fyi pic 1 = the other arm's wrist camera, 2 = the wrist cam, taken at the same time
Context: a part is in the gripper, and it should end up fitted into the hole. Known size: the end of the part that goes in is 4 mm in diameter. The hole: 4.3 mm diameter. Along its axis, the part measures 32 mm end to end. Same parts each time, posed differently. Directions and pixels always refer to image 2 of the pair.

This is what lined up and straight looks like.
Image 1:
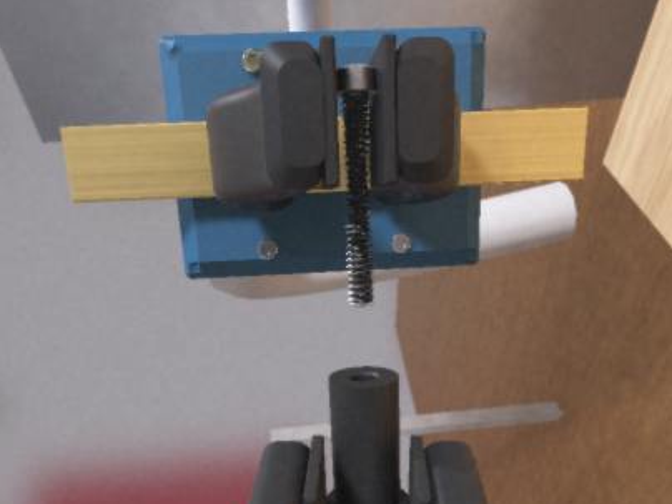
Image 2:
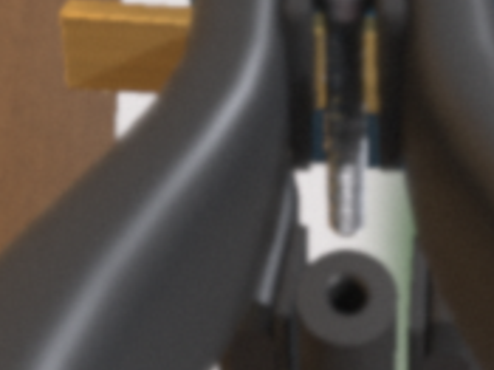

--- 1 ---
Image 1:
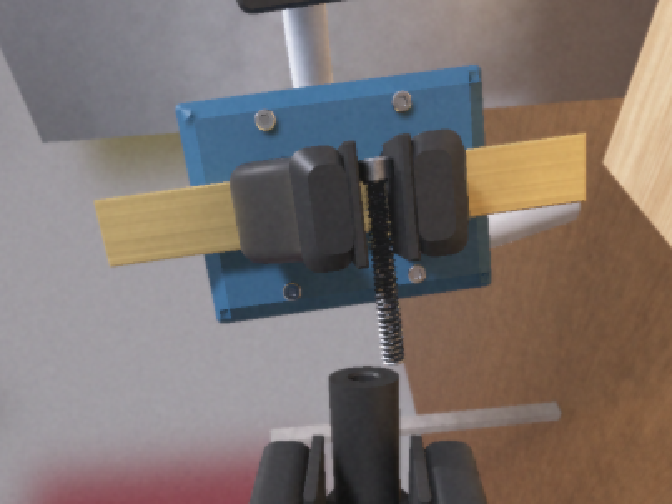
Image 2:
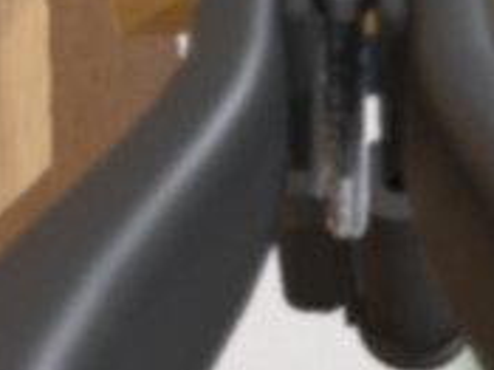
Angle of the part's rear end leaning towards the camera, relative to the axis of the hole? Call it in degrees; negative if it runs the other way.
0

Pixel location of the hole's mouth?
[399, 174]

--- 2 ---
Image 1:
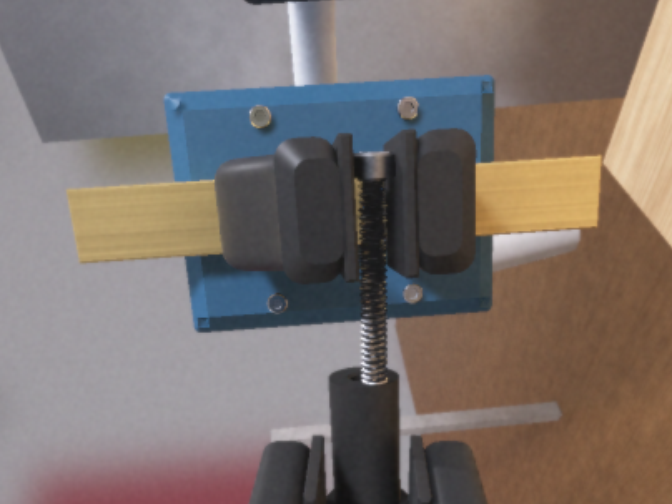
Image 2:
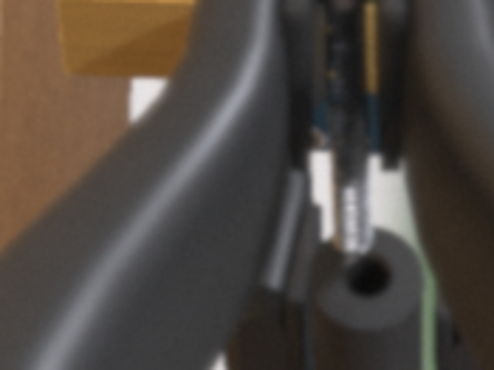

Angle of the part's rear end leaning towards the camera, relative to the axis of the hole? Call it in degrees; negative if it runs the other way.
-5

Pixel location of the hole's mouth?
[366, 274]

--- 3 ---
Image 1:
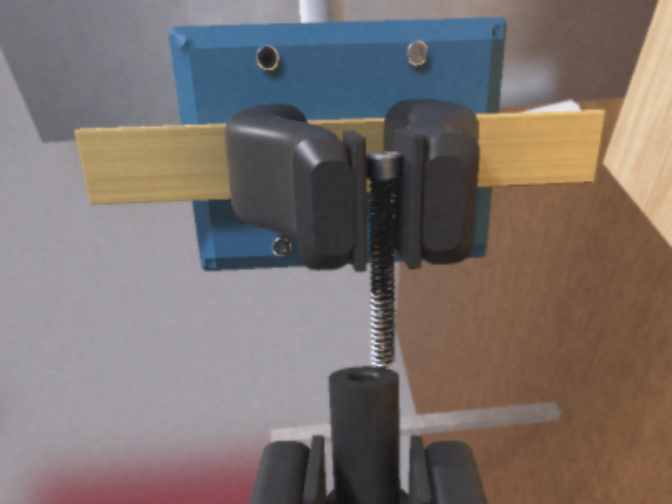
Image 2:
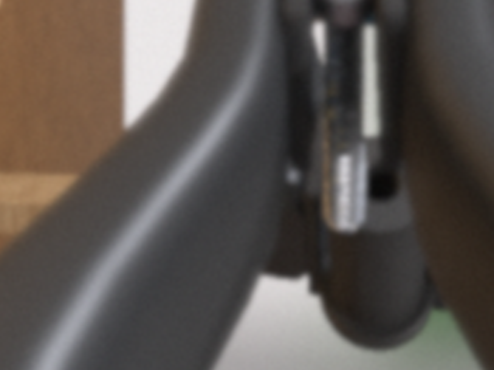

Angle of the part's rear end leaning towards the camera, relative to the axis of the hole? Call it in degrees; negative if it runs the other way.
-8

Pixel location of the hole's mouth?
[378, 180]
